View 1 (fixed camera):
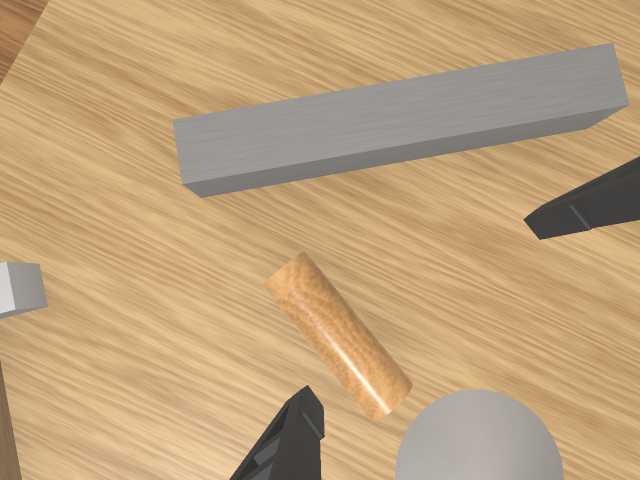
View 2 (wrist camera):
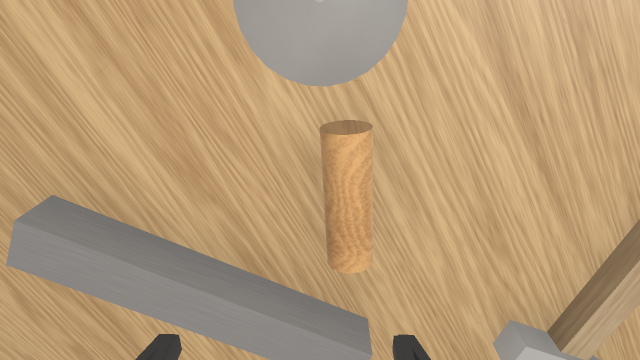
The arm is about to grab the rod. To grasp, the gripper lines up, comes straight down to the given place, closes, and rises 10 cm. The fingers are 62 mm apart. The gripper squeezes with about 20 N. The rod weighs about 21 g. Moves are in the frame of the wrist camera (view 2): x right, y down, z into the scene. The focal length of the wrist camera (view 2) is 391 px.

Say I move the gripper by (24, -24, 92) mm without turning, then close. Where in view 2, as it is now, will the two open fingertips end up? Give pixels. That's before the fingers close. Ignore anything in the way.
(288, 225) and (405, 225)

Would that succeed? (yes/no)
yes

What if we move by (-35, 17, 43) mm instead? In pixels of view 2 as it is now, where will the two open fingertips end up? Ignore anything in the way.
(132, 340) and (285, 341)

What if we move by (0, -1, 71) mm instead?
(233, 279) and (364, 279)

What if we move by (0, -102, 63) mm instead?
(230, 60) and (366, 59)

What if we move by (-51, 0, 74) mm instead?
(130, 278) and (258, 278)
